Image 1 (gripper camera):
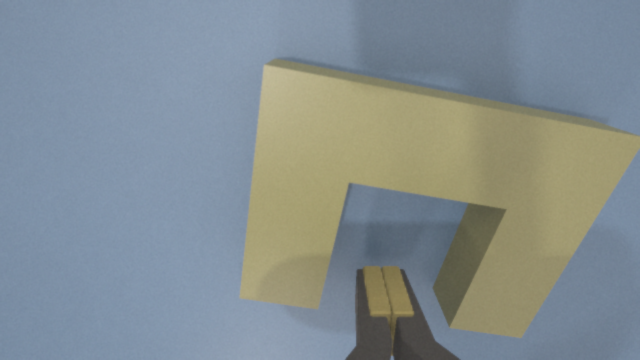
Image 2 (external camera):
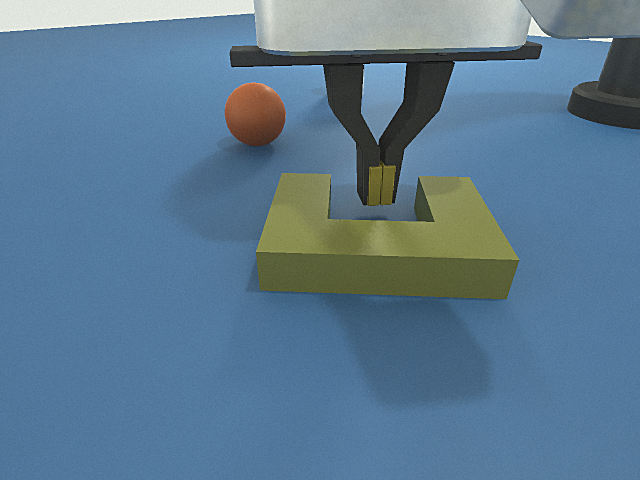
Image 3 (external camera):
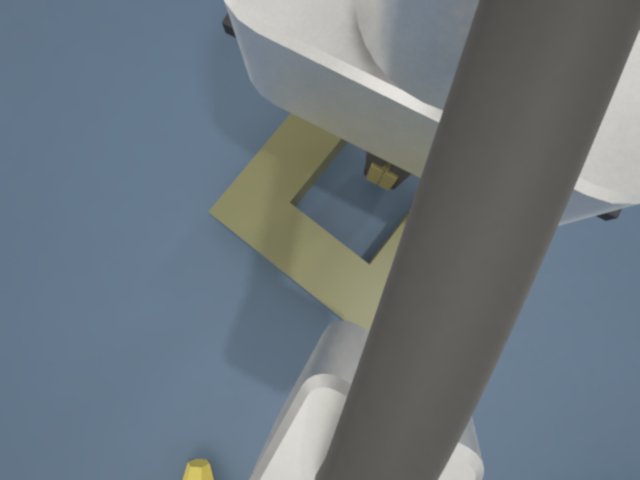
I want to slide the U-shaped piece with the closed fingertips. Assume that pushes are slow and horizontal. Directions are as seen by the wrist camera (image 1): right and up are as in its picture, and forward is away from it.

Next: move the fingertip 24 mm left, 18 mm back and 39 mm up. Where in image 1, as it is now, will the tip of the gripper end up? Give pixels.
(309, 177)

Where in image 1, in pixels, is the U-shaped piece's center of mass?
(415, 196)

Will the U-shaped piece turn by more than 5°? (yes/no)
yes
